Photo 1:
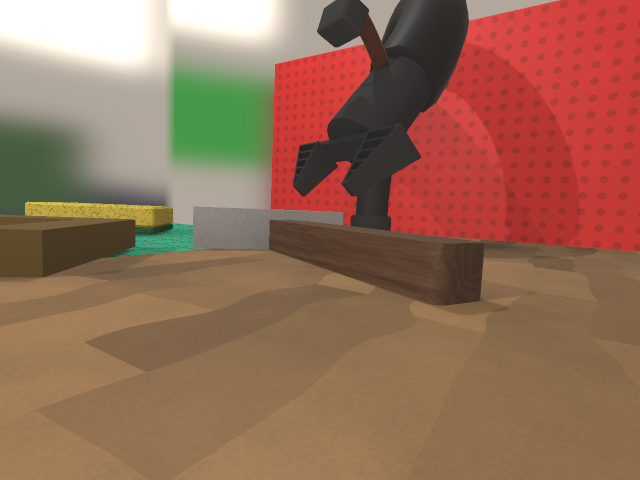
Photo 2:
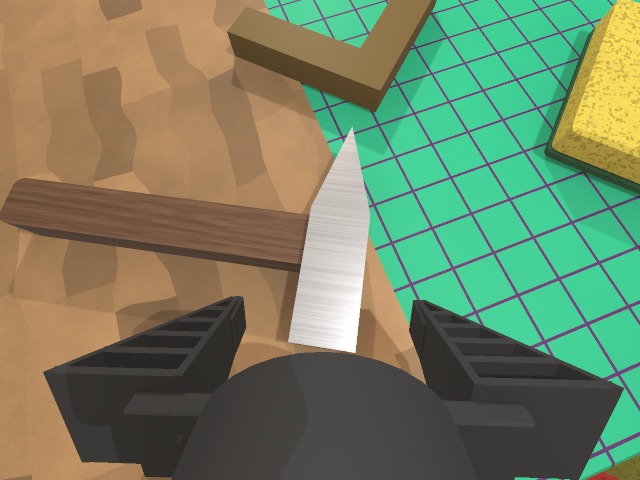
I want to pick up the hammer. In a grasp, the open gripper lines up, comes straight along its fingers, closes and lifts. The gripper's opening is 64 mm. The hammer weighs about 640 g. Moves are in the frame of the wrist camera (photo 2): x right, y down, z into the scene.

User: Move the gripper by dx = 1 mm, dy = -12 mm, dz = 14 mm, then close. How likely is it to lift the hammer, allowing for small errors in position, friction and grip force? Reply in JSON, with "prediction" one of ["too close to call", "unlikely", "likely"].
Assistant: {"prediction": "unlikely"}
